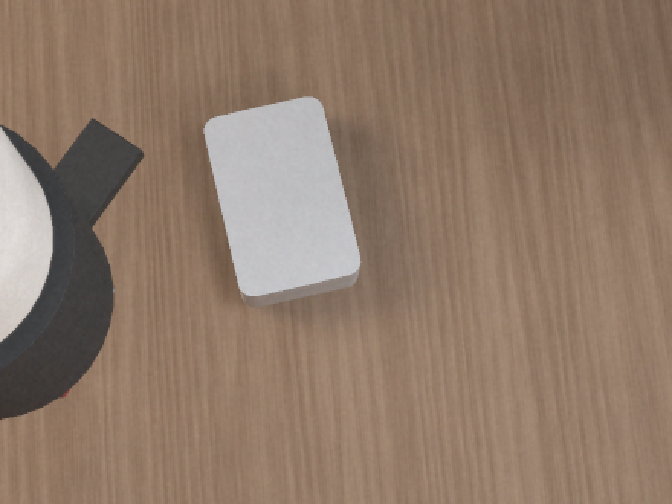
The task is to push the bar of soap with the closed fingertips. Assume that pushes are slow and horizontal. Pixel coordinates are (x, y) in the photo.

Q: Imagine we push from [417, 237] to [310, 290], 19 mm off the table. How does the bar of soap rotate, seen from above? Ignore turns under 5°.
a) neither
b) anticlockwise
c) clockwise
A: c
